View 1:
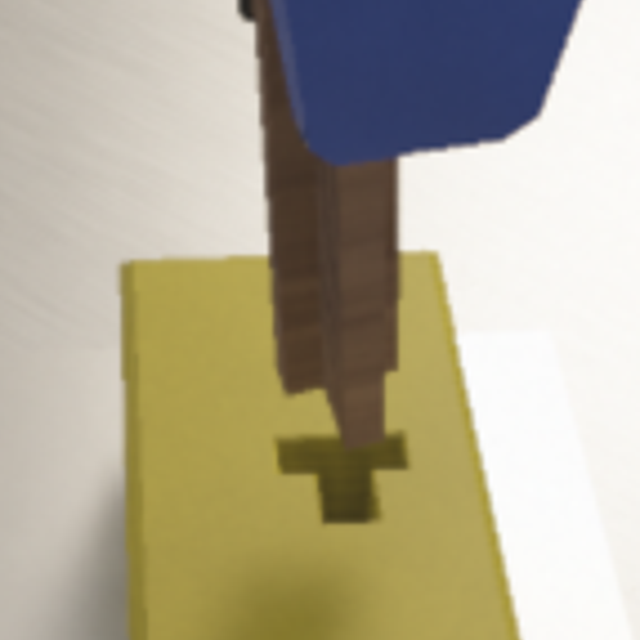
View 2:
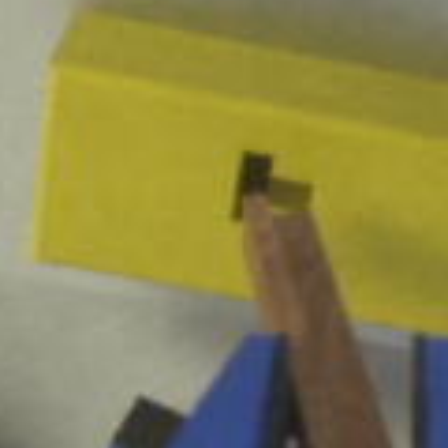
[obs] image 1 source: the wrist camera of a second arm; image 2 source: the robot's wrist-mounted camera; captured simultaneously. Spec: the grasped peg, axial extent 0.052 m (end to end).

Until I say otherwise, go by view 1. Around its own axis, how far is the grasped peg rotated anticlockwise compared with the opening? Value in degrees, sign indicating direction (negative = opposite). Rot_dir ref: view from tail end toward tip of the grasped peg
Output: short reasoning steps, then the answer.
Across its tip, its midline runs from (291, 412) to (404, 385)
Matched to the opening, that would run from (289, 404) to (406, 394)
So it's rolled about 11° anticlockwise
So: 11
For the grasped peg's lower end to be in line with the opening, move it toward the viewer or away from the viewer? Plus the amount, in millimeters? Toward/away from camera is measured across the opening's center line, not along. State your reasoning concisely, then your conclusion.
View 1: tip at (348, 399), opening at (345, 477)
View 2: tip at (277, 223), opening at (274, 193)
Let g be the gap along the axis, d the offset away from view 1's camera, and s the offset to the right in view 1
s ≈ 0.1 mm
In view 1 it looks 4.8 mm out along the axis: 0.75 g + 0.66 d = 4.8
In view 2 it looks 0.7 mm across the axis (right is positive): -0.99 d + 0.12 s = 0.7
Solving: g = 7.0 mm, d = -0.7 mm
So: Away, 0.7 mm
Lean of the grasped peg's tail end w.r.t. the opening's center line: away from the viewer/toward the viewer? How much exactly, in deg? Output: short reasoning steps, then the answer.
If it were straight, the grasped peg would be seen about 51° from end-on
It's seen about 37° from end-on
Its tail end leans 51 - 37 = 14° toward the viewer, so its tip points away from the viewer
So: Toward, 14 degrees
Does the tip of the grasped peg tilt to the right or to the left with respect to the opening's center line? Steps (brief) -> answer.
Tip at (348, 399)
10 mm back along its center line: (346, 297)
If it were straight, that would be at (351, 268)
The difference has a component of 4.7 px to the left
At about 17.03 px/mm, that's 4.7 / 17.03 = 0.3 mm
Its tail end leans asin(0.3 / 10) = 2° that way, so its tip points to the right
So: Right
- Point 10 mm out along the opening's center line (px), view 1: (348, 355)
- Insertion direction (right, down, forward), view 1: [-0.05, 0.76, 0.65]
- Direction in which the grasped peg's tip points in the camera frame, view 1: [-0.03, 0.58, 0.81]
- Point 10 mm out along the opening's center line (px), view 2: (268, 234)
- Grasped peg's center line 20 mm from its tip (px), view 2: (310, 330)
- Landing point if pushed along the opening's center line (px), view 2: (281, 195)
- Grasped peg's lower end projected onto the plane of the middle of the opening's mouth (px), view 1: (346, 484)
